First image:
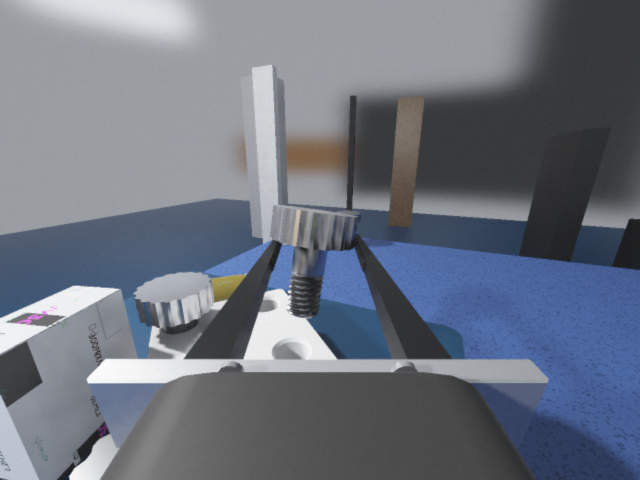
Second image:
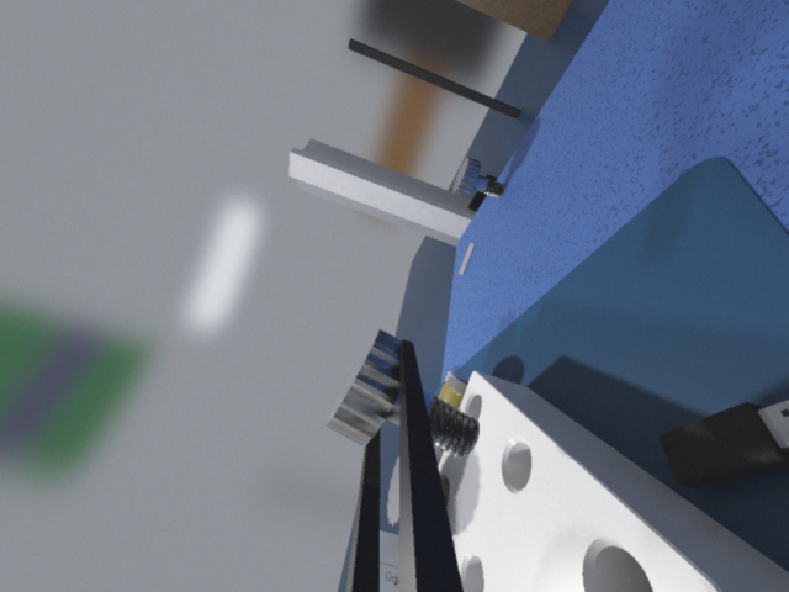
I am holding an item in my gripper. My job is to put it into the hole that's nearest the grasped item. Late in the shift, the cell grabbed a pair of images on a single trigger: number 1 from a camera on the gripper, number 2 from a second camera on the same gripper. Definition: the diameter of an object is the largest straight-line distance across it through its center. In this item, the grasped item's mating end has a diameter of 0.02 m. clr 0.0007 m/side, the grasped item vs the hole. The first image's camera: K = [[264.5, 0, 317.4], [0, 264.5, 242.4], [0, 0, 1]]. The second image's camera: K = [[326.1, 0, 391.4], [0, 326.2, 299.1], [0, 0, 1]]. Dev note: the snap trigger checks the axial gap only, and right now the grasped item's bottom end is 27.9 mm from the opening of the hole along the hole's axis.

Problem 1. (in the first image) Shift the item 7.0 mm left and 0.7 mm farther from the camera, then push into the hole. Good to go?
No. Tilt the item's back end 9° left and 8° closer to the camera, pivoting on its tip. Then make that move, and guide it straight in.
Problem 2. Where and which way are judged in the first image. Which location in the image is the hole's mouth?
(291, 350)
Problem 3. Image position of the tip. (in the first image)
(302, 311)
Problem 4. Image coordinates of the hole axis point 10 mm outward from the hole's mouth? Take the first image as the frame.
(291, 336)
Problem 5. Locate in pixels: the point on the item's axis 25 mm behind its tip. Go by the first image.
(307, 271)
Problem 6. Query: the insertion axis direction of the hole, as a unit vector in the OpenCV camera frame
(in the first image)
[0.00, 0.95, 0.30]
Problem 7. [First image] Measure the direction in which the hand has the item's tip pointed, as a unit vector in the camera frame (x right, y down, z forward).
[-0.14, 0.98, 0.15]
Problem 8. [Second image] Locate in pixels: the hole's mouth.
(515, 463)
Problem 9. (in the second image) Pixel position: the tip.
(468, 438)
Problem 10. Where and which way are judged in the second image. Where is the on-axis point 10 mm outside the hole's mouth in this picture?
(496, 458)
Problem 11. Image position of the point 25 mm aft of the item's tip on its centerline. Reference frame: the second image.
(421, 412)
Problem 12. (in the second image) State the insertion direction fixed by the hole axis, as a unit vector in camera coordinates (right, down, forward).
[0.94, 0.32, 0.10]
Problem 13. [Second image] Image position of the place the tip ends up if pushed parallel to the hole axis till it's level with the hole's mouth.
(523, 455)
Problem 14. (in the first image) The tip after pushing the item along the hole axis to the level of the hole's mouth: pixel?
(303, 350)
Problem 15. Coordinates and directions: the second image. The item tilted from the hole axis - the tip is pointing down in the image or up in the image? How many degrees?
11° down
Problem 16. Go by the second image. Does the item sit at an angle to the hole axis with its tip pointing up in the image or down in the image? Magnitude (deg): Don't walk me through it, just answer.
11° down
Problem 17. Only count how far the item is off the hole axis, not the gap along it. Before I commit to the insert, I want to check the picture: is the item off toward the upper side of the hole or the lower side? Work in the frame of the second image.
It's off toward the upper side in the picture.
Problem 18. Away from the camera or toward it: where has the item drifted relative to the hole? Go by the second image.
Toward it
